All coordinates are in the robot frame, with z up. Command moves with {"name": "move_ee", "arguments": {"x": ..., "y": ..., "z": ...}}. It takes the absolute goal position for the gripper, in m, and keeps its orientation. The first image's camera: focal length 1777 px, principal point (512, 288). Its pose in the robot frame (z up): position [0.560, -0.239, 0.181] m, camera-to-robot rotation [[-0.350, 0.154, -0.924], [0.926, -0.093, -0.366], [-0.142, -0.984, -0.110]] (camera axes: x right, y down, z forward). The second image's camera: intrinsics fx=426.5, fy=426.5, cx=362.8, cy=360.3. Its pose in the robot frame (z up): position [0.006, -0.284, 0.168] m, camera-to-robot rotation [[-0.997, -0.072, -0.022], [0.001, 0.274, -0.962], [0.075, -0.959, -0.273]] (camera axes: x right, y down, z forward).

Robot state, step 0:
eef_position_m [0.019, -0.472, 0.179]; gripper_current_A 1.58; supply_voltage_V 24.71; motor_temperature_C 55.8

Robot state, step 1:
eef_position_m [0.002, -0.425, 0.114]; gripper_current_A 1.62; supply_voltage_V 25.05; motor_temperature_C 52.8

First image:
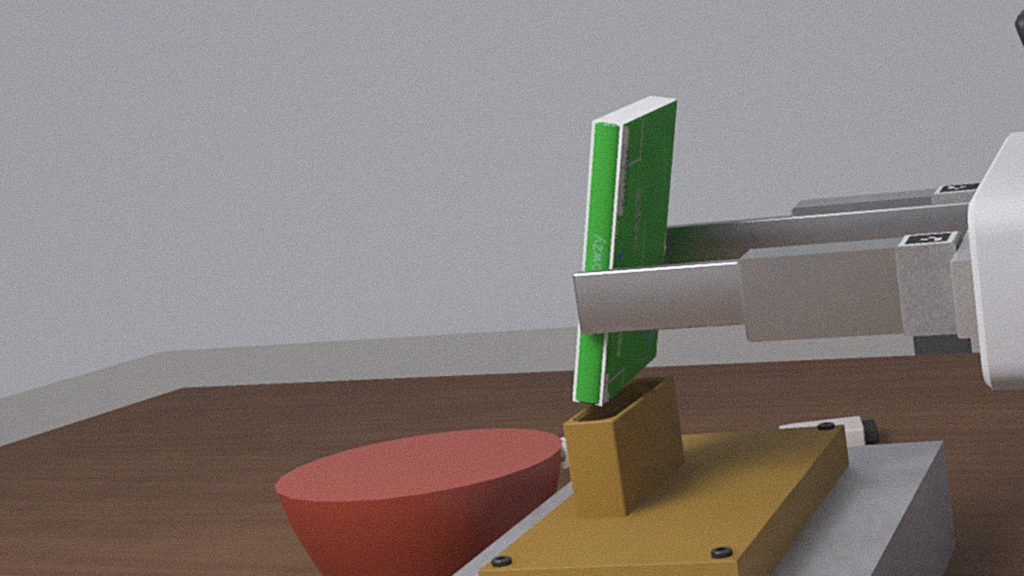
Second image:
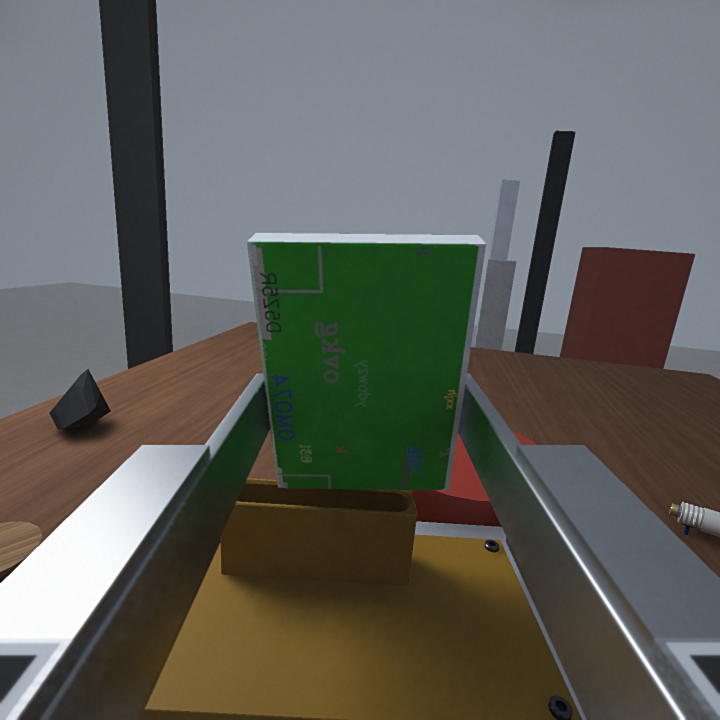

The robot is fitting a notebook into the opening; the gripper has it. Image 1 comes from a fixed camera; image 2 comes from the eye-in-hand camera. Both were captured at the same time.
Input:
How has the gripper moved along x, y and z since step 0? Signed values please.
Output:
[-0.017, 0.047, -0.065]
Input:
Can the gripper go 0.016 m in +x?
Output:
{"name": "move_ee", "arguments": {"x": 0.018, "y": -0.425, "z": 0.114}}
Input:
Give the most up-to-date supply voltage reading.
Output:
25.05 V
